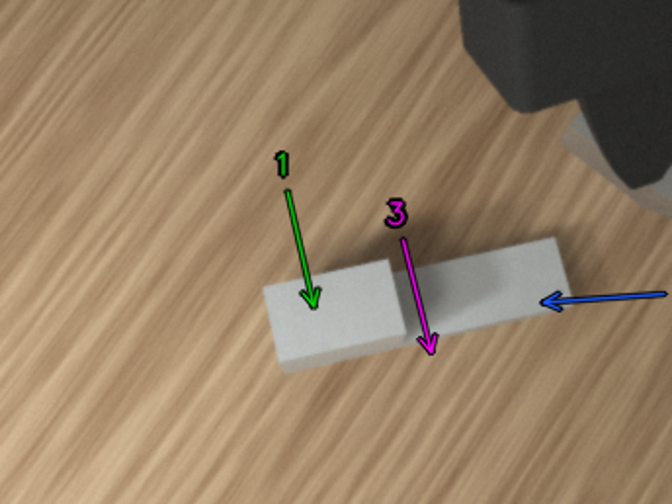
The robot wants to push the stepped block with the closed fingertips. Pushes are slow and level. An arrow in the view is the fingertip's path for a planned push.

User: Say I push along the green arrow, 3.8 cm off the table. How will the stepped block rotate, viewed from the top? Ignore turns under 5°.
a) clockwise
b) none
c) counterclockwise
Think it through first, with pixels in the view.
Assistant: The push goes from (287, 191) to (313, 306).
In the view, it goes mostly down.
The center of mass is at (378, 310). Projected to the push's height, it's at (379, 304).
The push's line passes left of the center of mass.
Pushing down, left of the center of mass, turns it counterclockwise.
Answer: c
